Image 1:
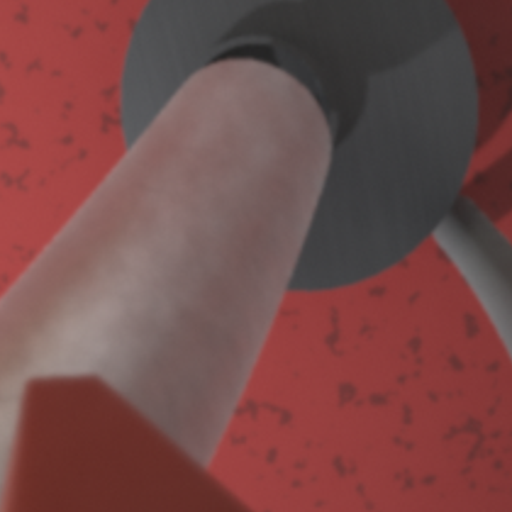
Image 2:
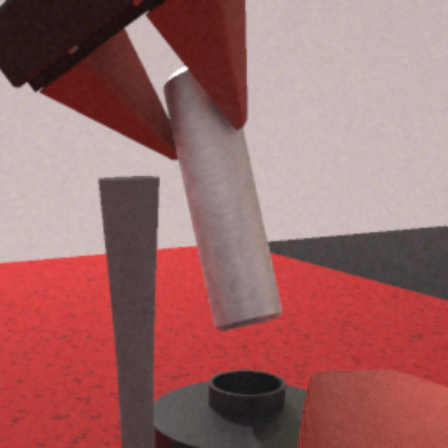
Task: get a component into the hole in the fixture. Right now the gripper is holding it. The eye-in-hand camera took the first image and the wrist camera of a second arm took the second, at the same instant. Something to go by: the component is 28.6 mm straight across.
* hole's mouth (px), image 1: (257, 118)
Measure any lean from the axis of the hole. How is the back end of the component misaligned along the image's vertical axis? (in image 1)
Tilted down
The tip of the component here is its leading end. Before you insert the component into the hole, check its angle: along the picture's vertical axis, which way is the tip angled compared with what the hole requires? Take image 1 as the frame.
Up
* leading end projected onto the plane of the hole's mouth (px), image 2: (247, 381)
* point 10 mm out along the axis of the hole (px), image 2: (247, 360)
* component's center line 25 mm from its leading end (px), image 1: (208, 211)
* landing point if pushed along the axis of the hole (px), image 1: (252, 117)
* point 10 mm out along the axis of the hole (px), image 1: (257, 124)
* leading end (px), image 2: (249, 325)
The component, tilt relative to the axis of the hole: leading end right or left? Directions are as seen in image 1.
right
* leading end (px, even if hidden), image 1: (250, 136)
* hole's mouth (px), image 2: (246, 382)
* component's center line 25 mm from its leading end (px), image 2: (236, 266)
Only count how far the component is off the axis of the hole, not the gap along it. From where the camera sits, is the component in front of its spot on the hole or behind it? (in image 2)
behind
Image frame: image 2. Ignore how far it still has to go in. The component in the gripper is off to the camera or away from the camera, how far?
Away from the camera, 1.0 mm.
